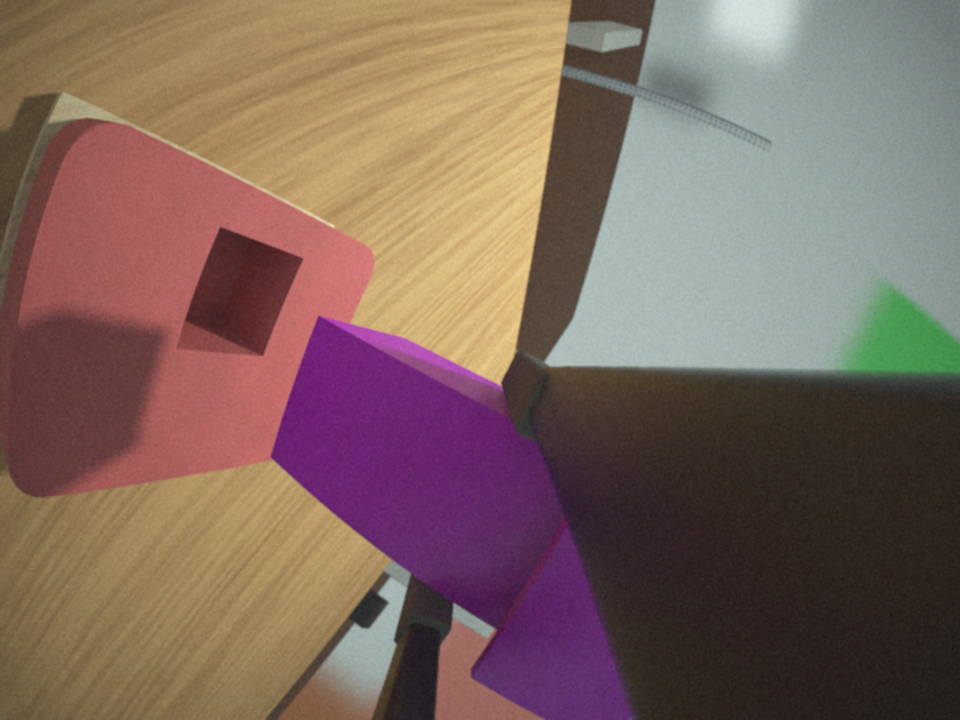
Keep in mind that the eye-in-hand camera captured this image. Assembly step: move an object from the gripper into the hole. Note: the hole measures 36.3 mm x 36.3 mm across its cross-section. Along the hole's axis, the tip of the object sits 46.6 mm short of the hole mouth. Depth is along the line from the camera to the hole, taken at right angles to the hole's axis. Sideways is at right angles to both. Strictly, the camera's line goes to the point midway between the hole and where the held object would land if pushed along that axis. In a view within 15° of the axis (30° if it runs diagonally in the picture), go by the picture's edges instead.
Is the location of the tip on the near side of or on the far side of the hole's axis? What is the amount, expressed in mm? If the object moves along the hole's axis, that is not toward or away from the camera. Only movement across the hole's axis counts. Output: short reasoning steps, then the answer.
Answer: Tip at (342, 392), hole at (242, 299)
Gap along the axis ≈ 46.6 mm
Pushed straight in, it lands at (240, 317)
Its miss has a component of 8.9 px to the far side
Scale that way ≈ 2.34 px/mm
Offset = 8.9 / 2.34 = 3.8 mm
Answer: Far side, 3.8 mm
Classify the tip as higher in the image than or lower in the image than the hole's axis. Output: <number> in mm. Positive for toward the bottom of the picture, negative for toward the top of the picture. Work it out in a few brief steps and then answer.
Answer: Tip at (342, 392), hole at (242, 299)
Gap along the axis ≈ 46.6 mm
Pushed straight in, it lands at (240, 317)
Its miss has a component of 16.0 px toward the bottom of the picture
Scale that way ≈ 3.25 px/mm
Offset = 16.0 / 3.25 = 4.9 mm
Answer: 4.9
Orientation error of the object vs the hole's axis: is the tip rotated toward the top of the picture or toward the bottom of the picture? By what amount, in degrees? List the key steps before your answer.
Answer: Tip at (342, 392)
50 mm back along its center line: (515, 499)
If it were straight, that would be at (516, 503)
The difference has a component of 3.6 px toward the top of the picture
At about 4.76 px/mm, that's 3.6 / 4.76 = 0.8 mm
Its tail end leans asin(0.8 / 50) = 1° that way, so its tip points toward the bottom of the picture
Answer: Down, 1 deg
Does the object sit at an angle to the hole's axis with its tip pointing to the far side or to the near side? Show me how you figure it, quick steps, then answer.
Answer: If it were straight, the object would be seen about 59° from end-on
It's seen about 53° from end-on
Its tail end leans 59 - 53 = 6° to the near side, so its tip points to the far side
Answer: Far side
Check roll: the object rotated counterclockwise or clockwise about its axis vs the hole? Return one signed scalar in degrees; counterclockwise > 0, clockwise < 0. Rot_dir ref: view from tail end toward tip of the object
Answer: 0
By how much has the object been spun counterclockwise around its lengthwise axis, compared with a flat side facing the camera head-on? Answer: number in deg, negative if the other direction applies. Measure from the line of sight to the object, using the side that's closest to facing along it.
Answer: 20
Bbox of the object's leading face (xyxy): [270, 315, 405, 457]
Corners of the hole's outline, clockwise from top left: (220, 226), (303, 258), (263, 356), (175, 348)
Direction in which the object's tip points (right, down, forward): [-0.83, -0.40, 0.39]
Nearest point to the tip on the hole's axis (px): (346, 371)
